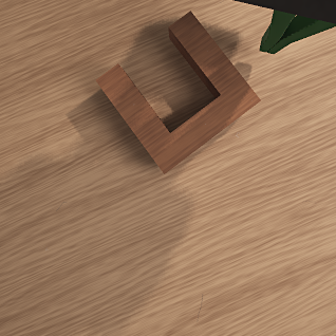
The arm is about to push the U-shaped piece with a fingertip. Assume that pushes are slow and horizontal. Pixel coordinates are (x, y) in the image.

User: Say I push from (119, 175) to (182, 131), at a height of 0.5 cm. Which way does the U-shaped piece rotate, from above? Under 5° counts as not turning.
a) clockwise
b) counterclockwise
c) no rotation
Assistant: b
